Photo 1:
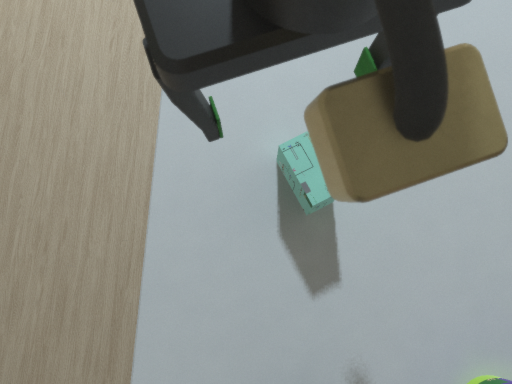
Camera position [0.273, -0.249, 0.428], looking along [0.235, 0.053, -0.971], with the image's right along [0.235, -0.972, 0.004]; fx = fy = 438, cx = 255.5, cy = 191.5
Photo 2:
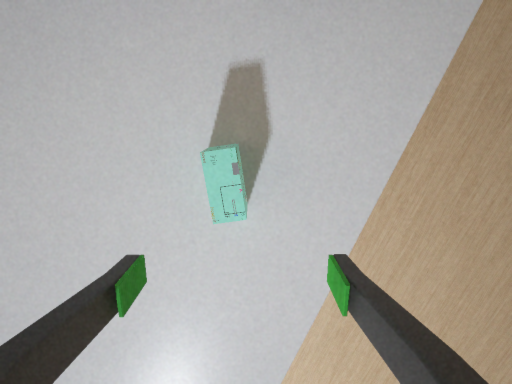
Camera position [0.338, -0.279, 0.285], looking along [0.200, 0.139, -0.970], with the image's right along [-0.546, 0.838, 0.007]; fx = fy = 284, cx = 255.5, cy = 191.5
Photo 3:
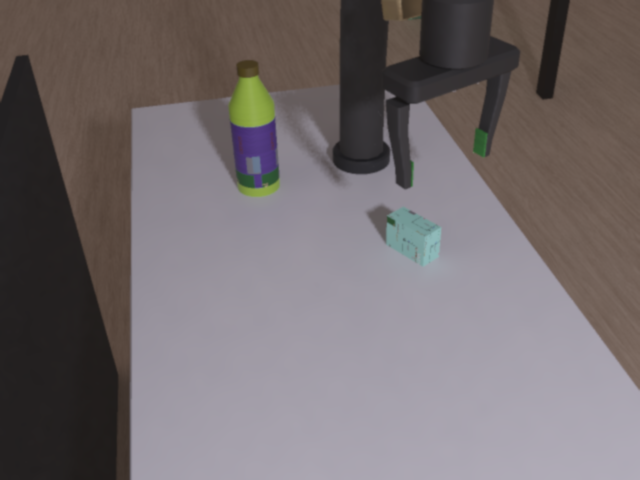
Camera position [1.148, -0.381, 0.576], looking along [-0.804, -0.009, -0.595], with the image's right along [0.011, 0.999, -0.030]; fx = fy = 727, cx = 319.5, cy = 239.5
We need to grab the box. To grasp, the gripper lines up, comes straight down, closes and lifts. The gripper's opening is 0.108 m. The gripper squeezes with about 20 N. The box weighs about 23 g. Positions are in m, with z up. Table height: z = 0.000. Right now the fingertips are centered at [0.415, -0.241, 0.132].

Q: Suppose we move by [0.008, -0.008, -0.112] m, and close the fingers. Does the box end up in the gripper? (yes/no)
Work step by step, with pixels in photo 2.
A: Open fingertips: [176, 212] and [286, 212]
Their height above the table: 0.020 m
Way in: clear.
The fingers overlap it by 0.027 m from their tips.
Width at the pads: 0.030 m
Once gripped, the pads press on it about 5° from head-on.
Weight: about 23 g
Center of mass: [226, 181], 0.030 m horizontally from the middle of where it's gripped
The pads can hold that.
Answer: yes

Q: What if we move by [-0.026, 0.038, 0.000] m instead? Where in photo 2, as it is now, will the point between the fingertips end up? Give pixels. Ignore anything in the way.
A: [314, 266]

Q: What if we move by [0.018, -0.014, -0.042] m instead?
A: [211, 248]

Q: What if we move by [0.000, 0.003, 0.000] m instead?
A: [241, 270]

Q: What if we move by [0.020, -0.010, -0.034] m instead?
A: [213, 258]

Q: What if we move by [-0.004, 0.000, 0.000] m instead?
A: [240, 262]

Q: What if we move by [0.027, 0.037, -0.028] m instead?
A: [262, 301]

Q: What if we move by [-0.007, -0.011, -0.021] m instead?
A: [231, 235]

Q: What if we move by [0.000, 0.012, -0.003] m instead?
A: [253, 275]
